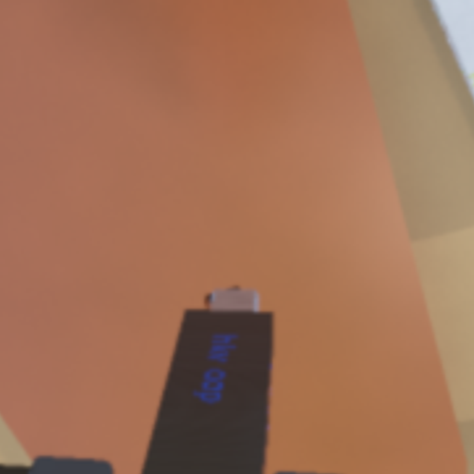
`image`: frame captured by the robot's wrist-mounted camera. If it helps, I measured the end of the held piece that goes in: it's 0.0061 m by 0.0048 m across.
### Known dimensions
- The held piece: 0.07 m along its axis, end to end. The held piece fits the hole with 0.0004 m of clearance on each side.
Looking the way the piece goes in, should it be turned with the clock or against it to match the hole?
Against it

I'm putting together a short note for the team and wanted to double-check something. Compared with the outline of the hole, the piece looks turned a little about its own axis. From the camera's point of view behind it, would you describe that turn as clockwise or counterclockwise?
Clockwise

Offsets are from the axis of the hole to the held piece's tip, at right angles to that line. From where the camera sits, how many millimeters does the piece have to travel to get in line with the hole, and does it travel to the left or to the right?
1 mm, to the left

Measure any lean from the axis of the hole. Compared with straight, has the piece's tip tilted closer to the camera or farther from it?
Farther from the camera.

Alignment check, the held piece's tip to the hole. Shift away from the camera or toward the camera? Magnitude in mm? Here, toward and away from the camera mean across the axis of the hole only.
Away, 19 mm

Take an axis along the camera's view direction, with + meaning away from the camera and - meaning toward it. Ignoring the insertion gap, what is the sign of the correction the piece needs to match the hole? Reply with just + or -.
+

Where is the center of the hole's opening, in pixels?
x=225, y=301

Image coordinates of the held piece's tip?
x=235, y=301

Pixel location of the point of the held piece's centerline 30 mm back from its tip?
x=215, y=431

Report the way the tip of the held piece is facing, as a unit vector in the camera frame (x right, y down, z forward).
[0.06, -0.54, 0.84]

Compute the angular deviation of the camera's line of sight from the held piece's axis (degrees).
25°

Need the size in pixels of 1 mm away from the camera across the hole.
5.2

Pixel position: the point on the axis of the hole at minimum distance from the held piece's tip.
x=221, y=417

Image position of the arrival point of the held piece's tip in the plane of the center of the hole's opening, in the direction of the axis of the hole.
x=237, y=194

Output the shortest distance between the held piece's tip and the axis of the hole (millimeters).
19 mm
